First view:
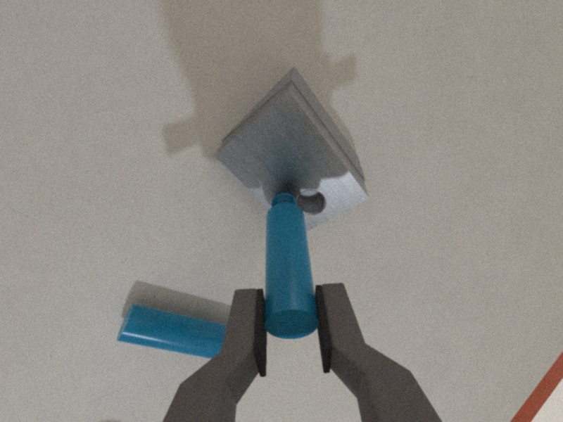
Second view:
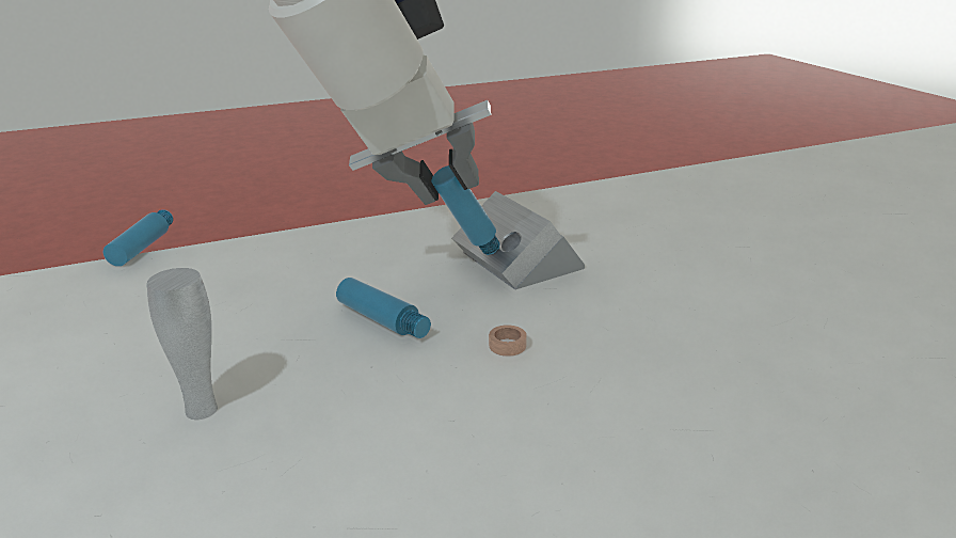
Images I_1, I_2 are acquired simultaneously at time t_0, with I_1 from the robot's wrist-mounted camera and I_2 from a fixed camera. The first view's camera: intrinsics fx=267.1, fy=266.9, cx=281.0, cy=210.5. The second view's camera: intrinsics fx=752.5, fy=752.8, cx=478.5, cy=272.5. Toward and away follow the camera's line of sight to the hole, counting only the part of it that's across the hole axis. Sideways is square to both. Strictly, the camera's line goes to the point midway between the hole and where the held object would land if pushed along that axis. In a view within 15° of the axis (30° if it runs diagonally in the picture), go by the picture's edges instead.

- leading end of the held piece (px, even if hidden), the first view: (284, 202)
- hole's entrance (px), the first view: (310, 203)
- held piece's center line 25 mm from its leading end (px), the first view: (285, 229)
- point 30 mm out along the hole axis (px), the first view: (310, 236)
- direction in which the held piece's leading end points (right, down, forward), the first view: [-0.03, -0.60, 0.80]
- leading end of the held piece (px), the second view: (491, 247)
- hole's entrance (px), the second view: (510, 241)
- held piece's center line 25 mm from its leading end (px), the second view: (477, 226)
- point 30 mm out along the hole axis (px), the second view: (490, 218)
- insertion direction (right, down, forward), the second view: [0.52, 0.57, 0.64]
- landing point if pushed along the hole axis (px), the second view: (492, 248)
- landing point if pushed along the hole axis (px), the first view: (284, 201)
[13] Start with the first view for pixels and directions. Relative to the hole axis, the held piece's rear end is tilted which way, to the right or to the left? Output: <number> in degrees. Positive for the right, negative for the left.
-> +6
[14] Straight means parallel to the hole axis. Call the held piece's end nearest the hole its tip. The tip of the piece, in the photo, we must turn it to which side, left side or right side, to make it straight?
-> right
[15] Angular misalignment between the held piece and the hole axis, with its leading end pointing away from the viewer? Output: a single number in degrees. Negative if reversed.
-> +1
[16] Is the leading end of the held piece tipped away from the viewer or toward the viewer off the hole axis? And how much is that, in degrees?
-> away, 1°
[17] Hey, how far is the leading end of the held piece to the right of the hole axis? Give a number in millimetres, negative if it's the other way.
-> -16.2
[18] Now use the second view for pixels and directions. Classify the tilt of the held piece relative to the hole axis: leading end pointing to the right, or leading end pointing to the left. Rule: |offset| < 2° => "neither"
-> left
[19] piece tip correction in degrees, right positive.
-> 6
